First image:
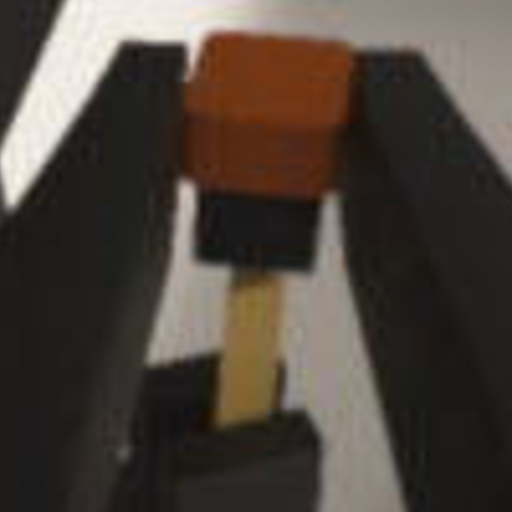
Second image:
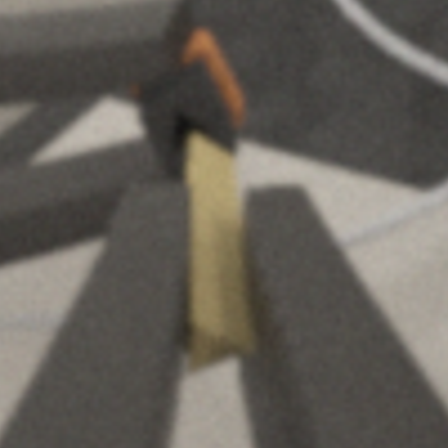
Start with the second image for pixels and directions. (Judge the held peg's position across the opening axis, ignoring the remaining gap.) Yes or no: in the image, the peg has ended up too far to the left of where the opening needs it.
No
